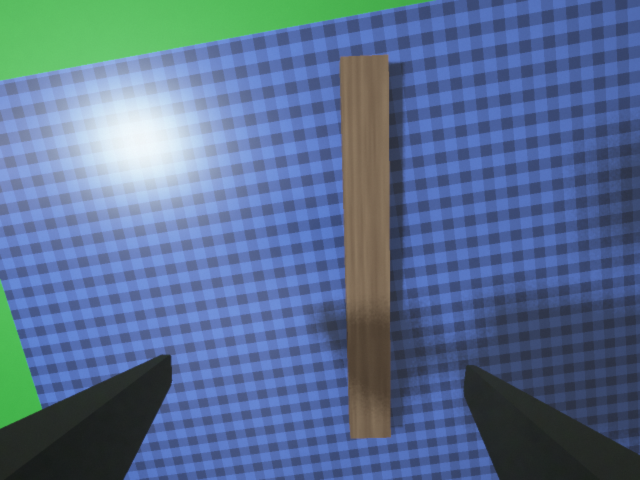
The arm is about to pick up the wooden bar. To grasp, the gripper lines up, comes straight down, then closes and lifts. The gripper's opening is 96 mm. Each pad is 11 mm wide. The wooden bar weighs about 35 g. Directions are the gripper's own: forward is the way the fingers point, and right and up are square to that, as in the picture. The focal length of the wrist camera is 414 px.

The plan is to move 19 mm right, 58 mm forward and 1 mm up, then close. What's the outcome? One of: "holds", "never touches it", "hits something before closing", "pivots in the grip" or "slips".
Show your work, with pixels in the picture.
Open fingertips: (256, 305) and (463, 313)
Their height above the table: 24 mm
Way in: clear.
Between the pads: nothing. They close 9 mm short of it.
Answer: never touches it
